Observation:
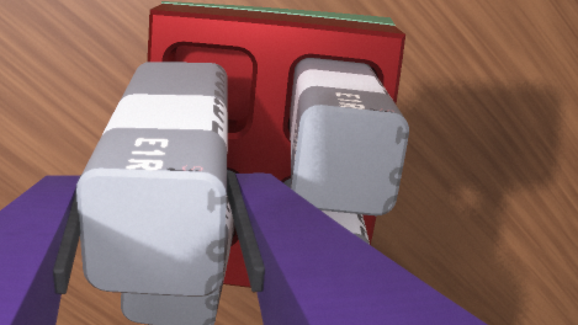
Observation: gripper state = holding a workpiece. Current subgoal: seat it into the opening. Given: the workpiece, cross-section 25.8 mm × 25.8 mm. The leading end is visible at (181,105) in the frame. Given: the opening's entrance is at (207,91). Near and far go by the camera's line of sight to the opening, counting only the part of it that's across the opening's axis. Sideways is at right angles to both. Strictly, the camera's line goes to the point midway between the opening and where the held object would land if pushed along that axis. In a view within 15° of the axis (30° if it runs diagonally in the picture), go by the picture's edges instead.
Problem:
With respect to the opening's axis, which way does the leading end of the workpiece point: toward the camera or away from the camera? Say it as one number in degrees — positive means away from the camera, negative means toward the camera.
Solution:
-1
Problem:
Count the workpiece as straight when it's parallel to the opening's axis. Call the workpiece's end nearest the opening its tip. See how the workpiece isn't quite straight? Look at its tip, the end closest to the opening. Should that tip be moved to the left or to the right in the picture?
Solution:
Right
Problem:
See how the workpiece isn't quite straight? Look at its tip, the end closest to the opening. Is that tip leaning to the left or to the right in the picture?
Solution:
Left
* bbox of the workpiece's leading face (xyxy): [137, 64, 224, 146]
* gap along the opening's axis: 24.6 mm
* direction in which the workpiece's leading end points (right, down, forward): [0.11, -0.34, 0.94]
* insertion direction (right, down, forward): [0.20, -0.26, 0.94]
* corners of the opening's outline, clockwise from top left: (167,45), (253,52), (246,136), (163,127)
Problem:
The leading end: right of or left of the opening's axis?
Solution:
left
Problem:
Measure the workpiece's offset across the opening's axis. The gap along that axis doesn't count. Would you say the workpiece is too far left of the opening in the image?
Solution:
Yes
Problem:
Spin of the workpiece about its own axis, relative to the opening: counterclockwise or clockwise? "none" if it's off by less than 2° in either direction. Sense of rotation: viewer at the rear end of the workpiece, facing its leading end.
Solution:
counterclockwise
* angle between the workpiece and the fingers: 7°
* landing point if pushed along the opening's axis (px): (193,86)
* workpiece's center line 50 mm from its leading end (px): (163,184)
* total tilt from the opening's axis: 7°
